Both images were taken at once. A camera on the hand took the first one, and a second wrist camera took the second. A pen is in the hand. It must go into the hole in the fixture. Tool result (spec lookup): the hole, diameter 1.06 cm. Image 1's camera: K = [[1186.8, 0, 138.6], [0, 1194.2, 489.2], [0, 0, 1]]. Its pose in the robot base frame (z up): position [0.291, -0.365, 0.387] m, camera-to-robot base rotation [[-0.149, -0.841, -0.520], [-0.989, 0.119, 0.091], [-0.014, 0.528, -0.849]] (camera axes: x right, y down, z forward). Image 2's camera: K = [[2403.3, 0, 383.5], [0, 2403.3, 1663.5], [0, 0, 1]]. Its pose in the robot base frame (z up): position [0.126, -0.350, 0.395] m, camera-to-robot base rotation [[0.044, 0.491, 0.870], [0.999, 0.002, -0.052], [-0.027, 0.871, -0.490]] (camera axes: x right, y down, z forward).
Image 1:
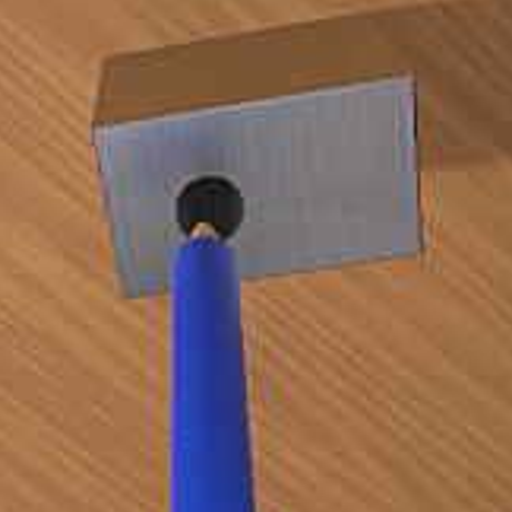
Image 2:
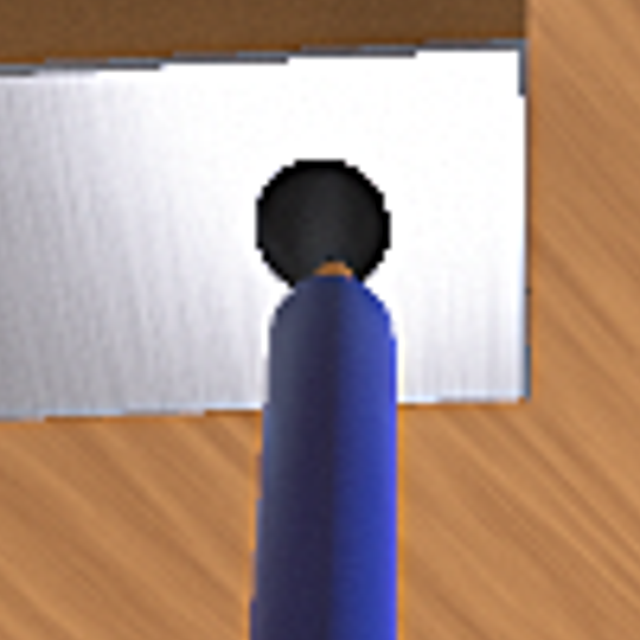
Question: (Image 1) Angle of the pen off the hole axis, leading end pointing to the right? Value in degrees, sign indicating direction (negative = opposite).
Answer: 2
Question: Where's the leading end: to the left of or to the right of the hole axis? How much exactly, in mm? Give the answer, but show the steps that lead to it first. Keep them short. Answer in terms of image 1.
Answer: Leading end at (203, 220), hole at (209, 210)
Gap along the axis ≈ 4.3 mm
Pushed straight in, it lands at (202, 211)
Its miss has a component of 7.2 px to the left
Scale that way ≈ 6.61 px/mm
Offset = 7.2 / 6.61 = 1.1 mm
Final answer: left, 1.1 mm
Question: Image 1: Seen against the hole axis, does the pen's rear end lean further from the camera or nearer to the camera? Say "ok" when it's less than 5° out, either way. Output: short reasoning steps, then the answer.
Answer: If it were straight, the pen would be seen about 19° from end-on
It's seen about 28° from end-on
Its rear end leans 28 - 19 = 9° further from the camera, so its leading end points nearer to the camera
Final answer: further
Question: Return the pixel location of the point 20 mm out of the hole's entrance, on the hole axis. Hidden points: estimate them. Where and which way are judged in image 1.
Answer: (215, 259)
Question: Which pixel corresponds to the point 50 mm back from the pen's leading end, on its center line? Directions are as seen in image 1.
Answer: (210, 426)
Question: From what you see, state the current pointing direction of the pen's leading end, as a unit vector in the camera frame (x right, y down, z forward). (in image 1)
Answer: [0.03, -0.65, 0.76]
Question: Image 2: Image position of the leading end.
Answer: (334, 262)
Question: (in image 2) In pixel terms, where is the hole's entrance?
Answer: (322, 227)
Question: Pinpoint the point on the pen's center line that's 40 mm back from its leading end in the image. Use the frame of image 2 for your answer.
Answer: (326, 529)
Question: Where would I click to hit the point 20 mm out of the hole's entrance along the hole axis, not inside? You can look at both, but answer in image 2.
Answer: (310, 389)
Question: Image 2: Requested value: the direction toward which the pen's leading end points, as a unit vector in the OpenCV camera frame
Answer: [0.00, -0.79, 0.61]
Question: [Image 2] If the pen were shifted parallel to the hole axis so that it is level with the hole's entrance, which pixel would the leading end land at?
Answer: (336, 229)
